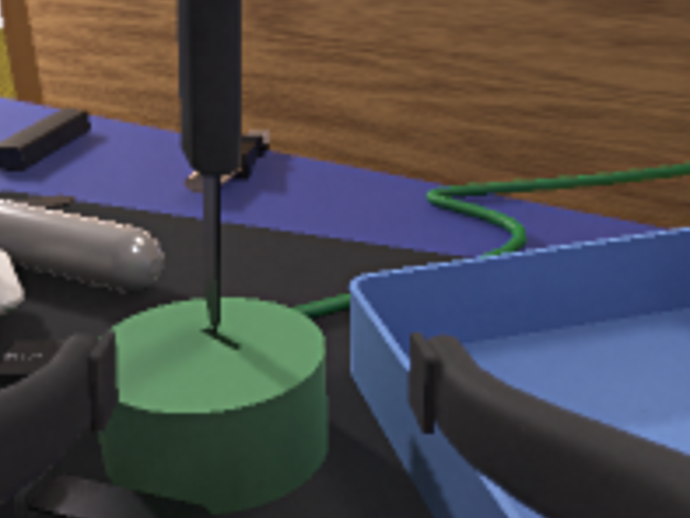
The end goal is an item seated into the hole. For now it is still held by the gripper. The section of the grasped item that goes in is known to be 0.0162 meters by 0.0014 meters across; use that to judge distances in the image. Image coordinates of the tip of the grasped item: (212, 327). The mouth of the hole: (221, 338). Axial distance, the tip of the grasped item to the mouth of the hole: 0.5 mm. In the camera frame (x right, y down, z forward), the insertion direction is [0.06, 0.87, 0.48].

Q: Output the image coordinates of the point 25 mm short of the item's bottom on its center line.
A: (212, 258)
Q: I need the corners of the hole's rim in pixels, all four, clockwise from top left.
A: (199, 330), (208, 327), (243, 346), (234, 350)
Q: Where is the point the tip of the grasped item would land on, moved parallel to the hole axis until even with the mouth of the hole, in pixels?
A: (213, 329)
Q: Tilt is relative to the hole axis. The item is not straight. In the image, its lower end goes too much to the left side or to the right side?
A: left
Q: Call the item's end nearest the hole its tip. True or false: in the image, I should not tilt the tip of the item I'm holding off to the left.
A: True
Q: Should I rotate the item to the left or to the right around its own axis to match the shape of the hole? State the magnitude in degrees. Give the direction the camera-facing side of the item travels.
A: Can't tell exactly from this view: probably between 4° right and 37° right. I'd look again from closer, or from another side.
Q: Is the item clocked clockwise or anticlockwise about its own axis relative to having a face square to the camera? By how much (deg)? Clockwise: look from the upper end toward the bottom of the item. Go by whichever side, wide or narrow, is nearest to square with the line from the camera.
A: Unclear from this view: probably between 1° anticlockwise and 33° anticlockwise. I'd look again from closer, or from another side.
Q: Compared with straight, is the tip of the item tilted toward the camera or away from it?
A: The tip is tilted 6° away from the camera.
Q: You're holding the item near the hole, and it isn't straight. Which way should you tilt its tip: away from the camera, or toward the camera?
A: toward
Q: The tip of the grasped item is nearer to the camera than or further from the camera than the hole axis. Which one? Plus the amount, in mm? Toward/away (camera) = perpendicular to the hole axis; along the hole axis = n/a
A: Can't tell exactly from this view: somewhere between 2.0 mm further and 13.0 mm further. I'd look again from closer, or from another side.
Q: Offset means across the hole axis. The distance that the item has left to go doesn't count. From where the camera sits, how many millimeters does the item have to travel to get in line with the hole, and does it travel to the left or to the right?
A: 2.2 mm, to the right
